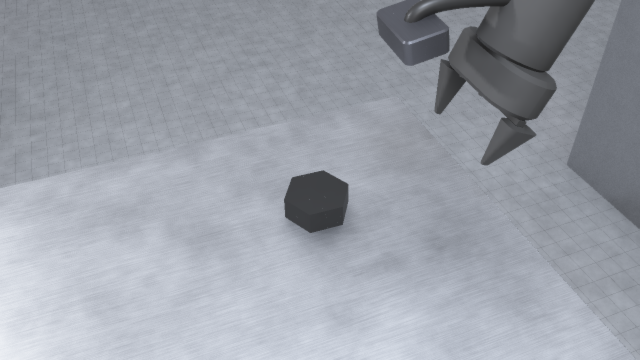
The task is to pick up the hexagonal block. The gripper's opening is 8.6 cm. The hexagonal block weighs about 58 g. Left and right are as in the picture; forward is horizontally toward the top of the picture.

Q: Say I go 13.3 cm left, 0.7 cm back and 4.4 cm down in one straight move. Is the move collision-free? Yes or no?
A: No
